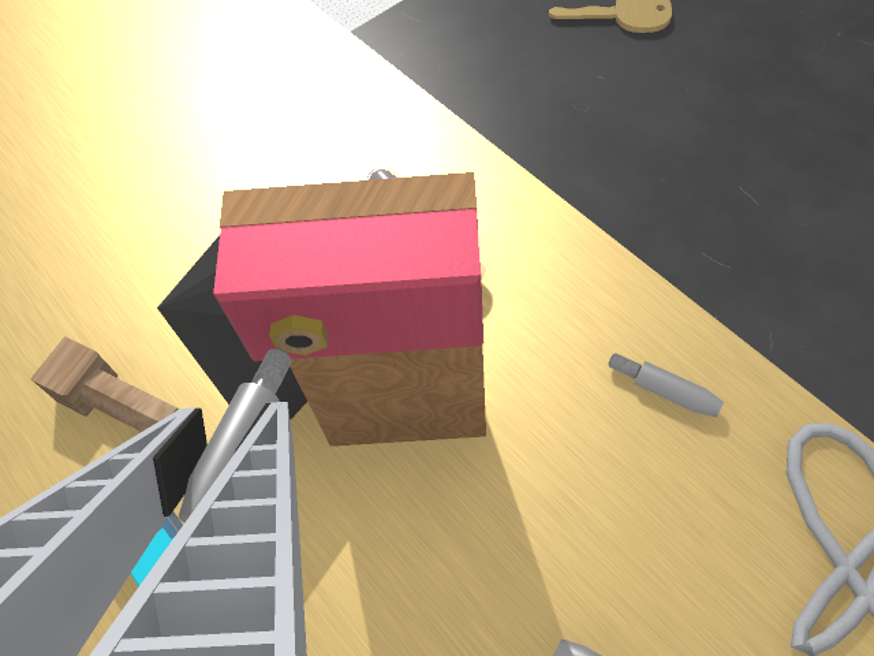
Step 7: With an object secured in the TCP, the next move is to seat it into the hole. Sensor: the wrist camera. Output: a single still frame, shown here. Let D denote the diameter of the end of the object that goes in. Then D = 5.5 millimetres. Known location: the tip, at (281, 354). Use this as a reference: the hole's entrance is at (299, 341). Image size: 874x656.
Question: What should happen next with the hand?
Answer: Tilt the object's back end 20.5° to the right and 4.7° away from the viewer, pivoting on its tip. Move the object 4 mm to the right and 3 mm toward the viewer. Then guide it straight in.
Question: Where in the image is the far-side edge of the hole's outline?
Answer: (298, 348)
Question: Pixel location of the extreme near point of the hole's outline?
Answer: (299, 335)
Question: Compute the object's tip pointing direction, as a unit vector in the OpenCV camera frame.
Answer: [0.29, -0.76, 0.59]
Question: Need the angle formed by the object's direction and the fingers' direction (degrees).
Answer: 39.8°
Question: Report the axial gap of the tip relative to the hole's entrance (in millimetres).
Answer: 2 mm
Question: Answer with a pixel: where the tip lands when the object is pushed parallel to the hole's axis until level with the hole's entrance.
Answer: (281, 346)
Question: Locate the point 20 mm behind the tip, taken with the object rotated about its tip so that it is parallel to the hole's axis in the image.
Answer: (275, 442)
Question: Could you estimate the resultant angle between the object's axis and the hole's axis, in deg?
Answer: 21.0°
